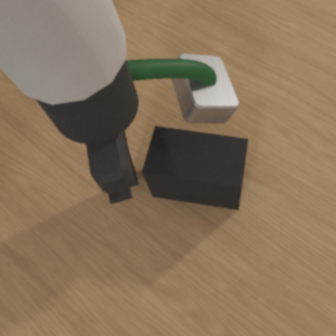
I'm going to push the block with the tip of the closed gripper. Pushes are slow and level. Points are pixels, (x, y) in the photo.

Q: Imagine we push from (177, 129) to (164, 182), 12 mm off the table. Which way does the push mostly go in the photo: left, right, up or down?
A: down

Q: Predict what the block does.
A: It slides, and turns counterclockwise by about 50° (seen from above).
